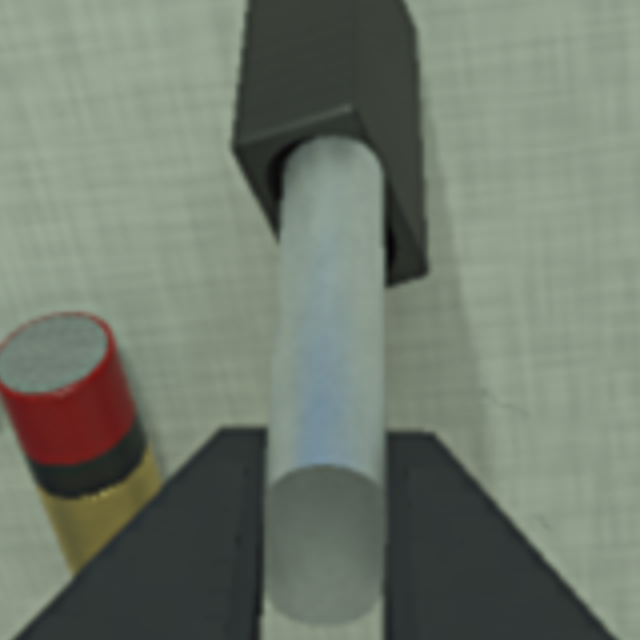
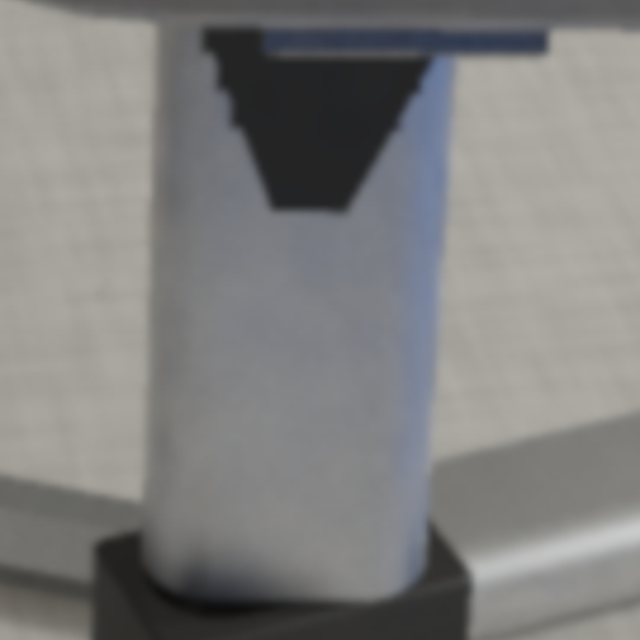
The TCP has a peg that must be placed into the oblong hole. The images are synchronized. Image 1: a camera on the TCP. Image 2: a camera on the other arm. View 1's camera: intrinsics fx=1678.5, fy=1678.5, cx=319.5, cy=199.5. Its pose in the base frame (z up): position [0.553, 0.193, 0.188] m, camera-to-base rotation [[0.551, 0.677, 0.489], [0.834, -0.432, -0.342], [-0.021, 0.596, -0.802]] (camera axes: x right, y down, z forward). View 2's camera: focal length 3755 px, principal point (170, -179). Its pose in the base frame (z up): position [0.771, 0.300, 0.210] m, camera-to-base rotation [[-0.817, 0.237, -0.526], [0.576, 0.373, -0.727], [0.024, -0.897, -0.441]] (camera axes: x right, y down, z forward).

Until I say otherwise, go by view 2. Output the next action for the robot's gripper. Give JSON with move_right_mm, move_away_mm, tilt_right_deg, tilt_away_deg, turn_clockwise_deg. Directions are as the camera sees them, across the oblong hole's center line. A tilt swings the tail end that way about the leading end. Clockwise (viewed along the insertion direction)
{"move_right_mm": 0.0, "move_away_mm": 0.0, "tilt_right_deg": 0, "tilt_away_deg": 0, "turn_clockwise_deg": -22}
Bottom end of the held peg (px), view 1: (332, 214)
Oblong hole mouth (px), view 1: (332, 213)
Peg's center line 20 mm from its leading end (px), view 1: (329, 343)
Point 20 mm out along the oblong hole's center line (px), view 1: (329, 342)
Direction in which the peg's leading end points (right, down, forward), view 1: [0.02, -0.60, 0.80]
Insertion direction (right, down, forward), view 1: [0.02, -0.60, 0.80]
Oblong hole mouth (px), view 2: (283, 556)
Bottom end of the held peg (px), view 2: (283, 555)
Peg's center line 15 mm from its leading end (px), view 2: (291, 375)
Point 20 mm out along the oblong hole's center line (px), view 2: (294, 315)
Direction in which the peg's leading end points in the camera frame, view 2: [-0.02, 0.90, 0.44]
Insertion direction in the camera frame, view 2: [-0.02, 0.90, 0.44]
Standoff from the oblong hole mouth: 0.1 mm
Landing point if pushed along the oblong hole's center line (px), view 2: (283, 556)
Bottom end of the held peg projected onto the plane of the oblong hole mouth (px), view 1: (332, 213)
